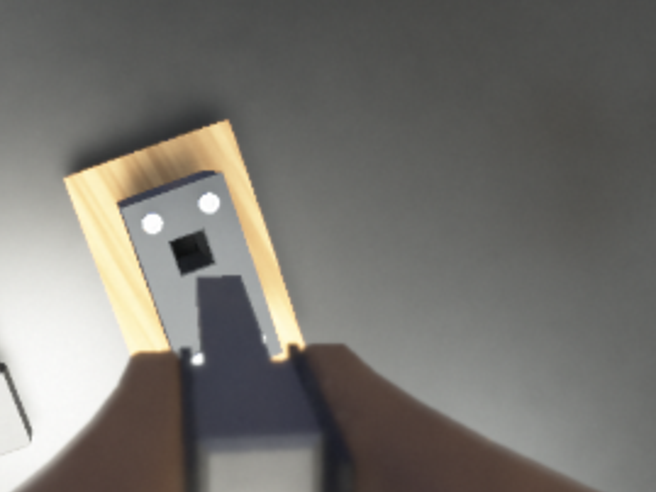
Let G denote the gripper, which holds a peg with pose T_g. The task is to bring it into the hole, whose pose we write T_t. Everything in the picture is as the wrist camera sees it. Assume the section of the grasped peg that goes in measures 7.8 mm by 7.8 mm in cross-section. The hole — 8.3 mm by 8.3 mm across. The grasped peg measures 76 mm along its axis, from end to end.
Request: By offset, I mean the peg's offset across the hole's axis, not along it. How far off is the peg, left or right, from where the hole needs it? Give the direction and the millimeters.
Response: 1.6 mm left
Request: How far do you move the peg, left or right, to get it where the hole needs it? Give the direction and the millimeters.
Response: 1.6 mm right
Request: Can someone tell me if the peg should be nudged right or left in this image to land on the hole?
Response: It should be nudged right.
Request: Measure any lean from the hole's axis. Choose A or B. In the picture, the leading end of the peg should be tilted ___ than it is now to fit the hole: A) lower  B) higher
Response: A
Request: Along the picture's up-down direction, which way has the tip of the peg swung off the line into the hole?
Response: Upward
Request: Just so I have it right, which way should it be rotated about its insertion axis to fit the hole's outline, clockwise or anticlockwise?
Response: Anticlockwise
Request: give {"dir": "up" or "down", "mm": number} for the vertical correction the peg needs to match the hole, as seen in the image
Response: {"dir": "up", "mm": 2.6}
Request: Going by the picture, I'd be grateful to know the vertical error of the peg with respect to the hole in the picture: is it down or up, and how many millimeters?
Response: Down, 2.6 mm
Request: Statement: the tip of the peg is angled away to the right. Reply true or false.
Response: true
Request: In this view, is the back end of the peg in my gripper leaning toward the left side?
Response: Yes
